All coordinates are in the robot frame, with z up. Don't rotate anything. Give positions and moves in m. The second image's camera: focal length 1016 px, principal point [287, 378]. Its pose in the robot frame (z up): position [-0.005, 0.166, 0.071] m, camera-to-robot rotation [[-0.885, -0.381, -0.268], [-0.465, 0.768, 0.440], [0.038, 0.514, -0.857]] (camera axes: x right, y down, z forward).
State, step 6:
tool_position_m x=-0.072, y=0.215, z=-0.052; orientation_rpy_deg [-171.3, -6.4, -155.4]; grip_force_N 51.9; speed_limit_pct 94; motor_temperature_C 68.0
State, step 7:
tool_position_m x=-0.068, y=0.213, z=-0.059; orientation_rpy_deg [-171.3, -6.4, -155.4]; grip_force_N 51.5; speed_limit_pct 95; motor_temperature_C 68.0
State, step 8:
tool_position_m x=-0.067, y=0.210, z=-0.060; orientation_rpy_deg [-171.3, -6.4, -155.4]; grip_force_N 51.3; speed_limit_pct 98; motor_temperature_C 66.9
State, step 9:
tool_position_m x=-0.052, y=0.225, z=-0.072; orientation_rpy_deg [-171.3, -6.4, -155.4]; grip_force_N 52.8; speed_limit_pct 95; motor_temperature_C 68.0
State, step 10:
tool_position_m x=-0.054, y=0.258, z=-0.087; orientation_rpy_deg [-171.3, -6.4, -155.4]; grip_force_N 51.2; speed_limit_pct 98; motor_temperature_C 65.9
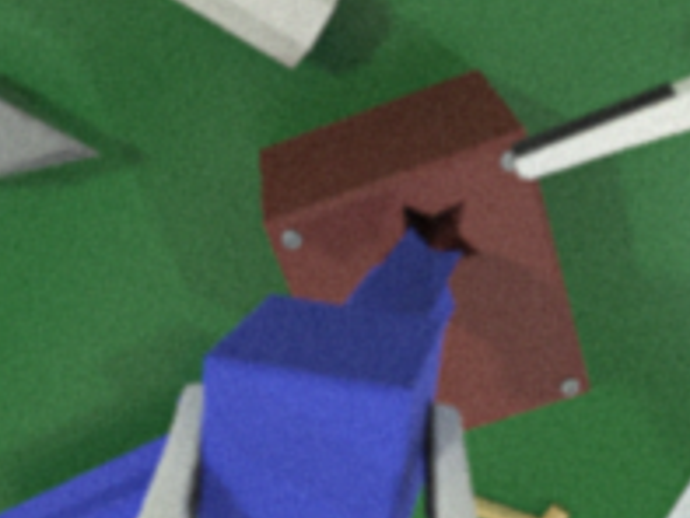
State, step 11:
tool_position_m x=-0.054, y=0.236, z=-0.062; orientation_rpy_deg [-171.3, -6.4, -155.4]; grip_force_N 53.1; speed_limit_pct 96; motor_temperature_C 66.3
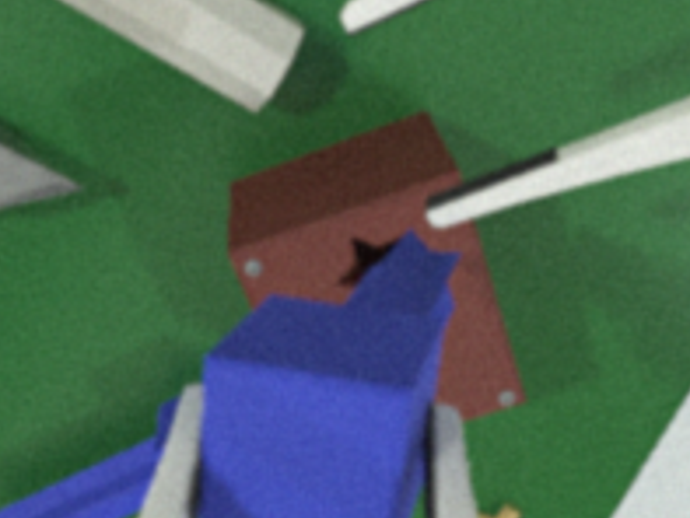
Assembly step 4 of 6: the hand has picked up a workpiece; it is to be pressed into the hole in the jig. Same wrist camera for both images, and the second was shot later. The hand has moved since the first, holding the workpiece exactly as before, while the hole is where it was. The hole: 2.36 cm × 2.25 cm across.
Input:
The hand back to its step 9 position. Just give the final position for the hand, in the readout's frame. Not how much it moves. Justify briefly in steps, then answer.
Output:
Now at x=-0.054, y=0.236, z=-0.062
Move by x=0.002, y=-0.011, z=-0.010
x: -0.054 + 0.002 = -0.052
y: 0.236 - 0.011 = 0.225
z: -0.062 - 0.010 = -0.072
Answer: x=-0.052, y=0.225, z=-0.072
